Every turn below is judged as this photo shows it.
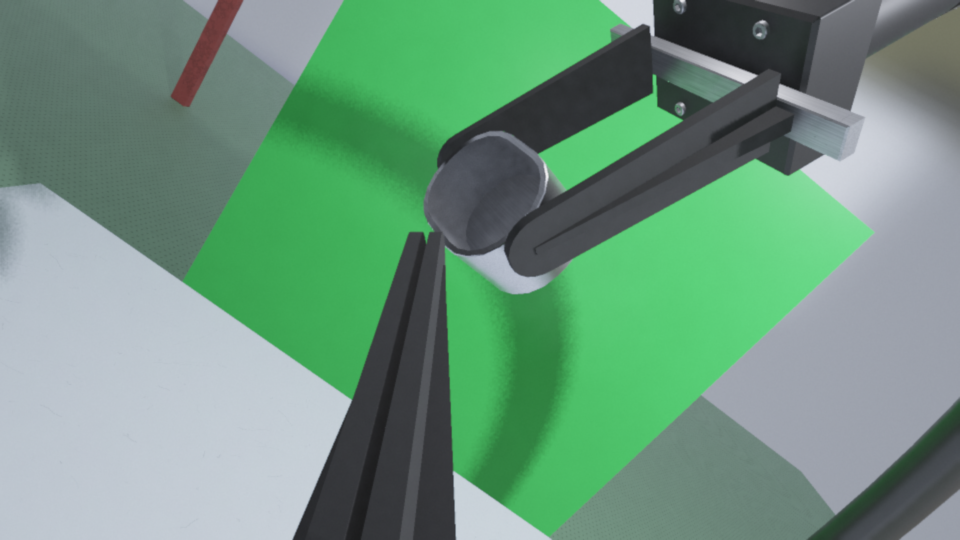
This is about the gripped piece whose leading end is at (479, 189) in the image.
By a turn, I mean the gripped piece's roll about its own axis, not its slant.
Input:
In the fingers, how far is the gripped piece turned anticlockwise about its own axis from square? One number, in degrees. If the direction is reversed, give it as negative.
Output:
3

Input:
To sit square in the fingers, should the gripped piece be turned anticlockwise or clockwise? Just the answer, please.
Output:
clockwise
